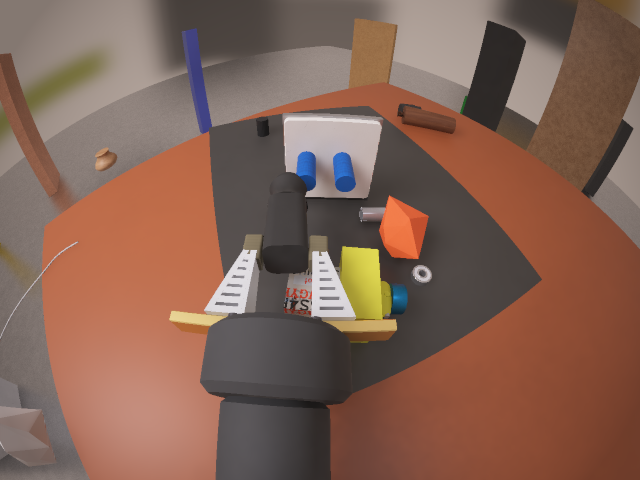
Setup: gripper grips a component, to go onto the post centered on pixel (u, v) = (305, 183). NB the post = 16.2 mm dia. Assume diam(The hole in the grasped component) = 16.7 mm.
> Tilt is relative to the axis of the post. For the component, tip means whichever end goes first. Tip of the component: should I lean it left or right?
Right.
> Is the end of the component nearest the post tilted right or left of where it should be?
left
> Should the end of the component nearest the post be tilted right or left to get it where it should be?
right
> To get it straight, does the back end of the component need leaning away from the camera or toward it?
Away from the camera
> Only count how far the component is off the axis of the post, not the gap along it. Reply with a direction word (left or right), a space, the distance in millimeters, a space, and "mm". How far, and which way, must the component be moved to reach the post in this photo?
right 13 mm
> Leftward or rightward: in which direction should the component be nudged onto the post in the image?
Rightward
